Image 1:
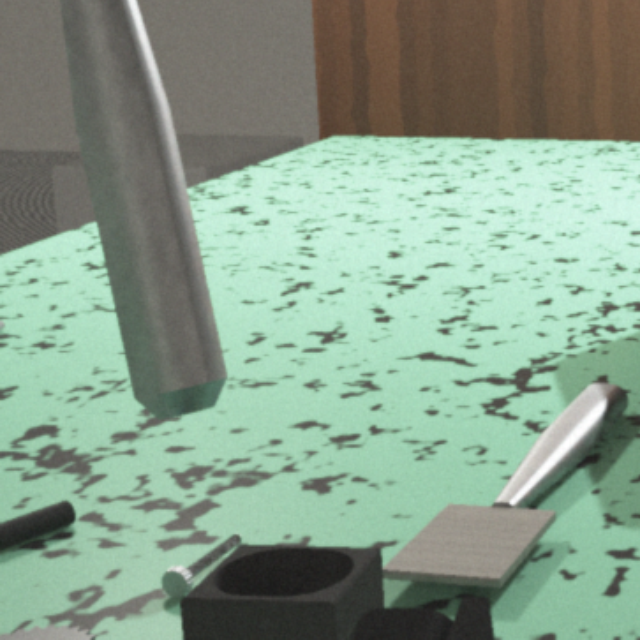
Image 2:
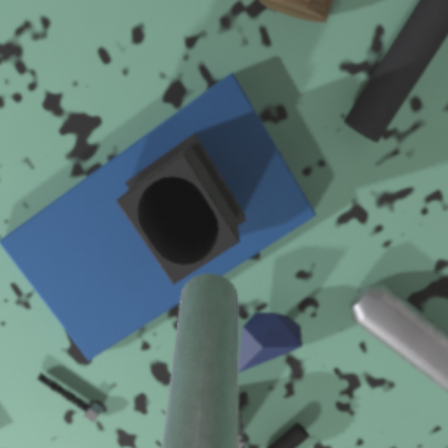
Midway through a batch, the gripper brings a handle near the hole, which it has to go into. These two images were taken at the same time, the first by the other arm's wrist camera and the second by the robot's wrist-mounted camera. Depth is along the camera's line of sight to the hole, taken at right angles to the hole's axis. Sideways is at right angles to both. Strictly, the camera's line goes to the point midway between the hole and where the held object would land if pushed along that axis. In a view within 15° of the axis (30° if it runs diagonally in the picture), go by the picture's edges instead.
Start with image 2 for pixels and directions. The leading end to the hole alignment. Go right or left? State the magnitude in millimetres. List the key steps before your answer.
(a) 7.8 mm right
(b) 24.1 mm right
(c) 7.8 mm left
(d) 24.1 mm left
Leading end at (210, 297), hole at (178, 221)
Gap along the axis ≈ 25.7 mm
Pushed straight in, it lands at (211, 269)
Its miss has a component of 33.3 px right
Scale that way ≈ 4.29 px/mm
Offset = 33.3 / 4.29 = 7.8 mm
=> c
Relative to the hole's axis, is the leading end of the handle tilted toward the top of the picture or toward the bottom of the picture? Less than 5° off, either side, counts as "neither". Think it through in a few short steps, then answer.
Leading end at (210, 297)
30 mm back along its center line: (204, 396)
If it were straight, that would be at (207, 348)
The difference has a component of 51.6 px toward the bottom of the picture
At about 5.8 px/mm, that's 51.6 / 5.8 = 8.9 mm
Its rear end leans asin(8.9 / 30) = 17° that way, so its leading end points toward the top of the picture
=> Up
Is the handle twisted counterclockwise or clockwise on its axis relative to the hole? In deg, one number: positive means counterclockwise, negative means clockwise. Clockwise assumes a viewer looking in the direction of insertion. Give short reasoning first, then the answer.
Across its leading end, its midline runs from (193, 297) to (226, 297)
Matched to the hole, that would run from (196, 305) to (224, 290)
So it's rolled about 33° clockwise
=> -33
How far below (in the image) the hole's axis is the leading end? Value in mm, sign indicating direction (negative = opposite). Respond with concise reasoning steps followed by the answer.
Leading end at (210, 297), hole at (178, 221)
Gap along the axis ≈ 25.7 mm
Pushed straight in, it lands at (211, 269)
Its miss has a component of 47.1 px toward the bottom of the picture
Scale that way ≈ 4.3 px/mm
Offset = 47.1 / 4.3 = 11.0 mm
=> 11.0
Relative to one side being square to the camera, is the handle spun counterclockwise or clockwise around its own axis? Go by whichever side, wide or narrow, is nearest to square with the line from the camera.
Counterclockwise
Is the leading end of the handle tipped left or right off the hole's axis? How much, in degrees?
Right, 1°
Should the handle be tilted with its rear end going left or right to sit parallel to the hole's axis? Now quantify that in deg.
Right, 1°
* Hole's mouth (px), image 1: (284, 571)
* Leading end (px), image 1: (186, 413)
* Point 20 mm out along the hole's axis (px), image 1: (276, 449)
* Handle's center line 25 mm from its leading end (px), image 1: (152, 253)
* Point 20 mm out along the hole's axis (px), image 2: (172, 237)
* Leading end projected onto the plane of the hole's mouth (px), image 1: (198, 570)
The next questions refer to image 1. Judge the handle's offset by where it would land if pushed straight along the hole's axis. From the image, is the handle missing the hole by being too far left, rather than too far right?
Yes
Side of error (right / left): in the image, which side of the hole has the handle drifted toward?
Left
